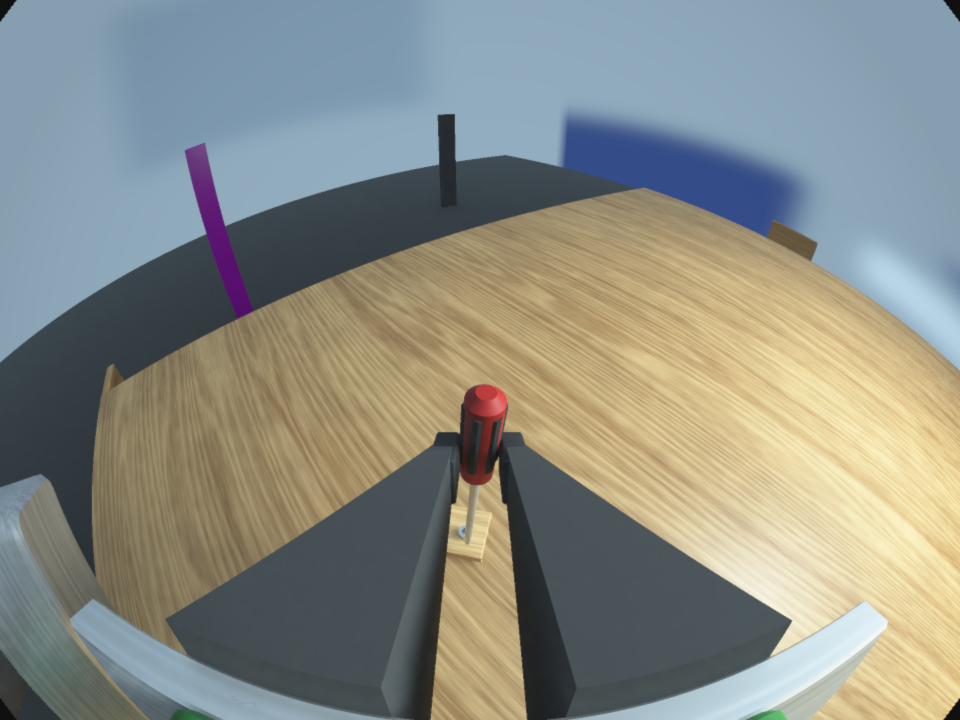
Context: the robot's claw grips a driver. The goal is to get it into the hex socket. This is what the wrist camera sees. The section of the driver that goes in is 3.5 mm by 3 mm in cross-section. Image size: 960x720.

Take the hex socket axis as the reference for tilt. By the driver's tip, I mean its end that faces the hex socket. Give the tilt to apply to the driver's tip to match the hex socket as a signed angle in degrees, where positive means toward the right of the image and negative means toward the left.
+3.8°
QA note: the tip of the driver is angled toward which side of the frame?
Left
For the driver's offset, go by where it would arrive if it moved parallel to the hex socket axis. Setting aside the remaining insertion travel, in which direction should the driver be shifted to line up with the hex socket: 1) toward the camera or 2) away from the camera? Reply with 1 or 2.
2
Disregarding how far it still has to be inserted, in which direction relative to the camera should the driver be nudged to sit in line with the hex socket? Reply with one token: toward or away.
away
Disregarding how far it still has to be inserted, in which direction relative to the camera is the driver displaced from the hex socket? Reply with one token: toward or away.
toward
